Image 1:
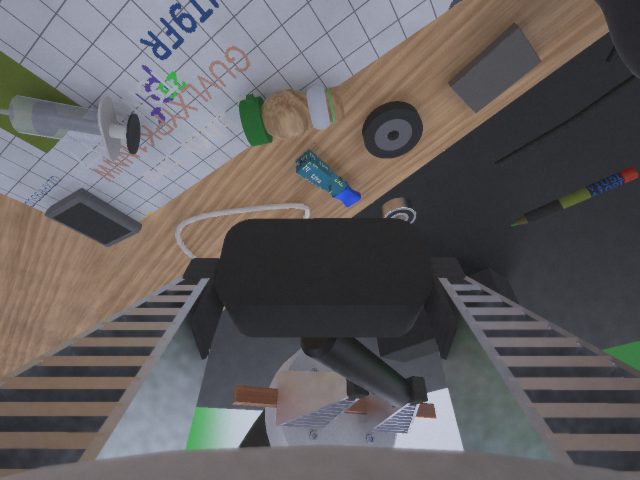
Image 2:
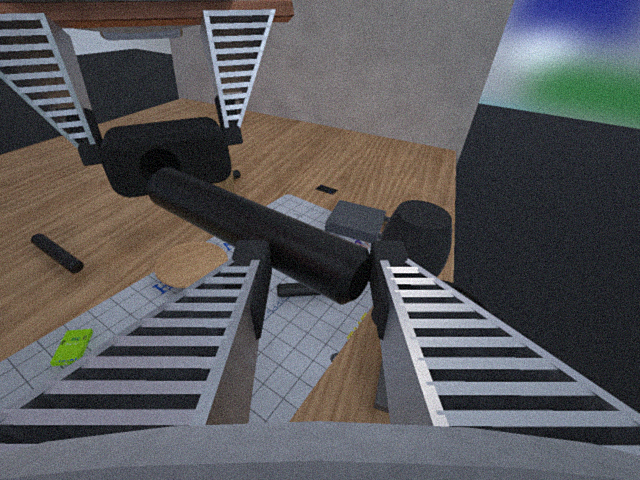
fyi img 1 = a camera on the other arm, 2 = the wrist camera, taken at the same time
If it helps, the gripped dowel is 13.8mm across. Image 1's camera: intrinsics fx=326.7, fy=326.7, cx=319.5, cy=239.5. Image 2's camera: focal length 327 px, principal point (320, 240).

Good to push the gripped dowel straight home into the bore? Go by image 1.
Not yet. Tilt the gripped dowel's tail end 29.3° left and 4.2° away from the camera, pivoting on its leading end. Move the gripped dowel 1.1 mm left and 1.6 mm away from the camera. Then push it straight in.

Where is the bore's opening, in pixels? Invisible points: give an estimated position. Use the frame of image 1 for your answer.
(309, 299)

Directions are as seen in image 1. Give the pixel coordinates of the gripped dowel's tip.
(315, 334)

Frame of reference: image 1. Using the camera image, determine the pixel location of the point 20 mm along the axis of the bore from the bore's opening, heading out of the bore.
(311, 328)

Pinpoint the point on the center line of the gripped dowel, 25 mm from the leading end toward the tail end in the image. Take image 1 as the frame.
(349, 357)

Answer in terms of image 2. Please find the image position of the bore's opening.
(160, 167)

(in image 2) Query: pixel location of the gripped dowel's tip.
(164, 186)

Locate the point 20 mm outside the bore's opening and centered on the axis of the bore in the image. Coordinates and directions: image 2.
(162, 189)

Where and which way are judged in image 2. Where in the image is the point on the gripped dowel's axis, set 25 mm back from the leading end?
(210, 208)

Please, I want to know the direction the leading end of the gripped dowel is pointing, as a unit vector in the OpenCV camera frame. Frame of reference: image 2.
[-0.79, -0.35, 0.51]

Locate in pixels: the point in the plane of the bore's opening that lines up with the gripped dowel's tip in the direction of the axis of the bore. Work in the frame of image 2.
(162, 163)

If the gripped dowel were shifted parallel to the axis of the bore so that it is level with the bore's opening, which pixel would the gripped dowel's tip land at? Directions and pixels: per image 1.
(313, 304)
